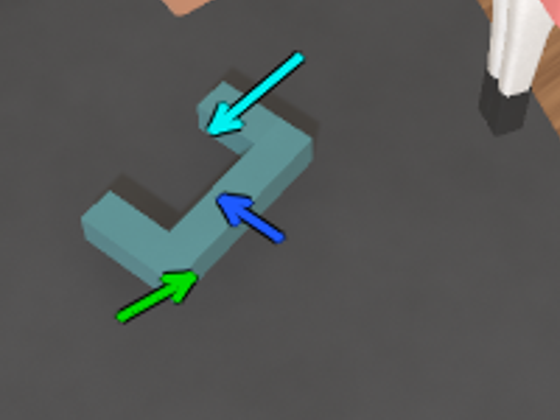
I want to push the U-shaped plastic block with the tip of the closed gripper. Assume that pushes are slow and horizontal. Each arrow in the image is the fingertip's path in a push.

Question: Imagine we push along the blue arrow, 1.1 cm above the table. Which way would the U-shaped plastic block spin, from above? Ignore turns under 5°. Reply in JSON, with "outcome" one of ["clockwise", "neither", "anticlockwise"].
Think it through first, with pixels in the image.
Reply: The push goes from (279, 237) to (223, 199).
In the image, it goes mostly left.
The center of mass is at (210, 195).
The push's line passes through the center of mass.
Pushing left, through the center of mass, slides it with almost no turn.
Answer: {"outcome": "neither"}
